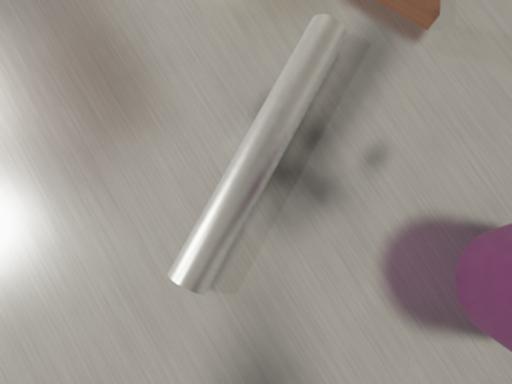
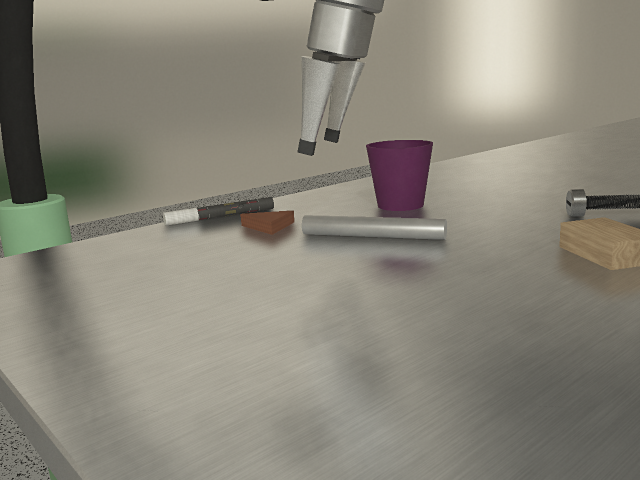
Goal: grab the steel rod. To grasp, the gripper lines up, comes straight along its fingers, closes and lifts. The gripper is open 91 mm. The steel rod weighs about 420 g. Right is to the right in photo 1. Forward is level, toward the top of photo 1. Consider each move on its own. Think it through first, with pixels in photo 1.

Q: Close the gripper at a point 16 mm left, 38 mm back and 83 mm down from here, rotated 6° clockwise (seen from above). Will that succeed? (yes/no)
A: Open fingertips: (251, 96) and (405, 183)
Their height above the table: 9 mm
Way in: clear.
The fingers overlap it by 14 mm from their tips.
Width at the pads: 22 mm
Once gripped, the pads press on it head-on.
Weight: about 420 g
Center of mass: (261, 150)
The pads can hold that.
Answer: yes

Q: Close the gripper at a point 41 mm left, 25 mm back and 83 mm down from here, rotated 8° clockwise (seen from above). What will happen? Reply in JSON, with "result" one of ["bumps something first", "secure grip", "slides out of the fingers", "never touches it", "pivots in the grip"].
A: Open fingertips: (206, 70) and (354, 161)
Their height above the table: 10 mm
Way in: clear.
The fingers overlap it by 14 mm from their tips.
Width at the pads: 21 mm
Once gripped, the pads press on it about 5° from head-on.
Weight: about 420 g
Center of mass: (261, 150)
The pads can hold that.
Answer: {"result": "secure grip"}

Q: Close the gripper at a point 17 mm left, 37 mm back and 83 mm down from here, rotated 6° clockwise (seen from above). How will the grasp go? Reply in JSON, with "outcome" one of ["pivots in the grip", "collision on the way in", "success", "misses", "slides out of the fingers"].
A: Open fingertips: (250, 94) and (404, 181)
Their height above the table: 9 mm
Way in: clear.
The fingers overlap it by 14 mm from their tips.
Width at the pads: 21 mm
Once gripped, the pads press on it about 5° from head-on.
Weight: about 420 g
Center of mass: (261, 150)
The pads can hold that.
Answer: {"outcome": "success"}

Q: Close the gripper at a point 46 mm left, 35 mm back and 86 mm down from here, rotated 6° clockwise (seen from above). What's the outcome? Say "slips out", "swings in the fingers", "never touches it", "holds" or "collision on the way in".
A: Open fingertips: (196, 92) and (346, 178)
Their height above the table: 6 mm
Way in: clear.
The fingers overlap it by 17 mm from their tips.
Width at the pads: 21 mm
Once gripped, the pads press on it head-on.
Weight: about 420 g
Center of mass: (261, 150)
The pads can hold that.
Answer: holds
